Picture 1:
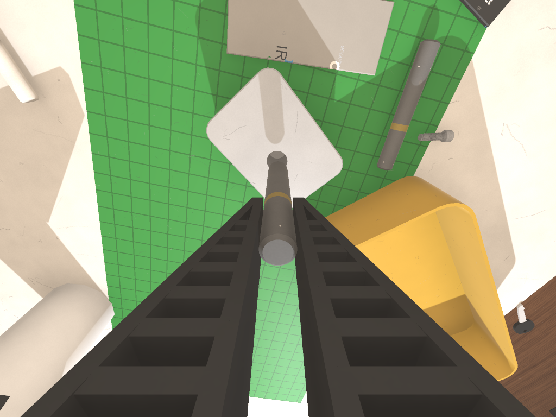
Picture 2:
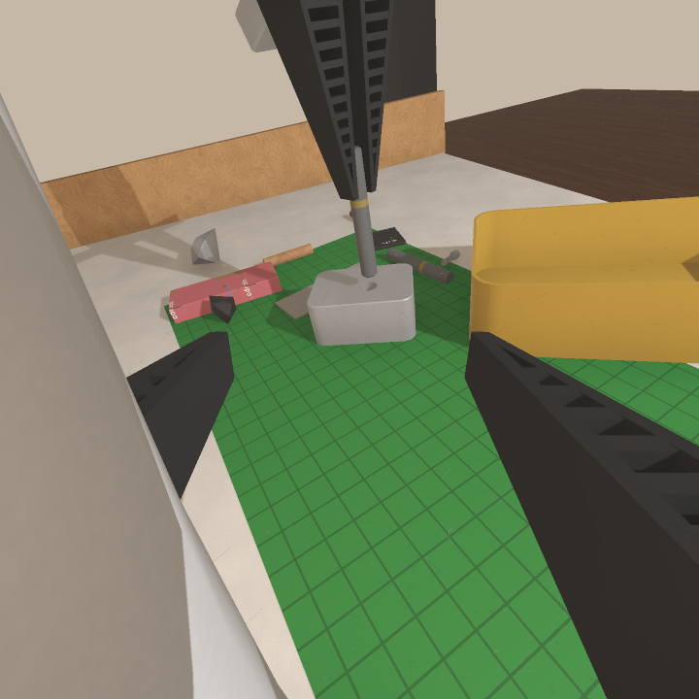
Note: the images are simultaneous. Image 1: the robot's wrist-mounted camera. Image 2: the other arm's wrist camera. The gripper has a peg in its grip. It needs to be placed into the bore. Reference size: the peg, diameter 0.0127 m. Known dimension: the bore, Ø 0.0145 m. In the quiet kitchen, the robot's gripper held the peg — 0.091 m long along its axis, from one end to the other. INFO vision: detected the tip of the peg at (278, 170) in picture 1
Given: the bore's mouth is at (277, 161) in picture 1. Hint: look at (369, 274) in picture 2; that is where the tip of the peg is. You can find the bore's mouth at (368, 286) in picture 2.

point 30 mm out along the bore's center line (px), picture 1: (276, 174)
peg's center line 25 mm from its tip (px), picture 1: (278, 182)
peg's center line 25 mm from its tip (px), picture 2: (365, 244)
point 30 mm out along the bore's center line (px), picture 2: (363, 251)
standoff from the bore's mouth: 11.2 mm
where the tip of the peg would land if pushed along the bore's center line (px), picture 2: (371, 286)
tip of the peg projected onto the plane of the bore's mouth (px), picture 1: (277, 165)

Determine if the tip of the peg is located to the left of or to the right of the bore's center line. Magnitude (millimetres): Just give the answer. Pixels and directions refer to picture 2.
2.5 mm right

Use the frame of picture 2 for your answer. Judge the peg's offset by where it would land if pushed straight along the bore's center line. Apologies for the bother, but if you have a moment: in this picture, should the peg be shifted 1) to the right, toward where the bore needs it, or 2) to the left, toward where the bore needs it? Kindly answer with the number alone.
2

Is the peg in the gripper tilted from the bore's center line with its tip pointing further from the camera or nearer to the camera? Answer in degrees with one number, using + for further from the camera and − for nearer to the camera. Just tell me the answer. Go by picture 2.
0

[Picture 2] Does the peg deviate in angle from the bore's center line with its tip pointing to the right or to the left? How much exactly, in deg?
0 degrees

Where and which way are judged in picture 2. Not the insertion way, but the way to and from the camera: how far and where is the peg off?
1.9 mm too close to the camera

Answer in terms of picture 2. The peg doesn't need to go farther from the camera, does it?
Yes, it does.
